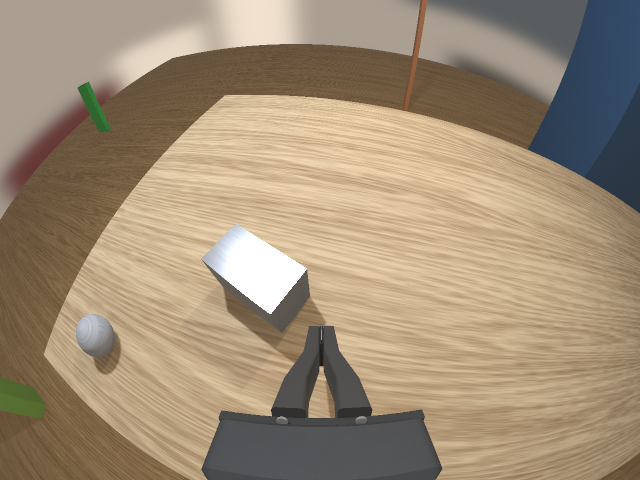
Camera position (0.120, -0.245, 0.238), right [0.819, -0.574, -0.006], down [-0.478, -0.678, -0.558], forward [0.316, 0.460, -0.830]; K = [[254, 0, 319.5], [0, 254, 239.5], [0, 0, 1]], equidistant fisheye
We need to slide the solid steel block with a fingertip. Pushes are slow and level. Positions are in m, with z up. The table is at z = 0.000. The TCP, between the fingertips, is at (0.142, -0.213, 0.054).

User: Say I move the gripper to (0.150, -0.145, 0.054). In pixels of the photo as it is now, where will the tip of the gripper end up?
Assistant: (281, 265)

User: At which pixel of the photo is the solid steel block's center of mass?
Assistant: (258, 279)

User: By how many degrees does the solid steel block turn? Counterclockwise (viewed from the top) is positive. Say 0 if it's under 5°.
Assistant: 23
